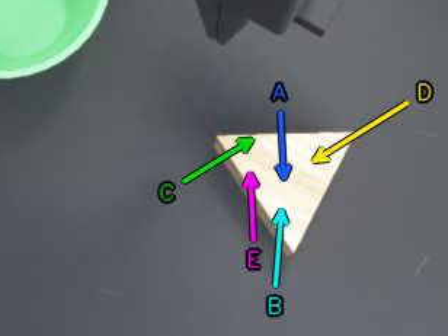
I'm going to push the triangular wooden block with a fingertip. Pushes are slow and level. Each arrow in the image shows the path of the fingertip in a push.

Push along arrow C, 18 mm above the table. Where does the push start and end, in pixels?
From [184, 181] to [251, 140]

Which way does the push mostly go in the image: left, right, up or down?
right

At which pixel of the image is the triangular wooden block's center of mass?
[284, 177]

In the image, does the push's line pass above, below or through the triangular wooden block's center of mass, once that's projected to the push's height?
Above it

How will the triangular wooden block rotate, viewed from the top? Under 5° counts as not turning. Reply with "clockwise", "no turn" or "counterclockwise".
clockwise
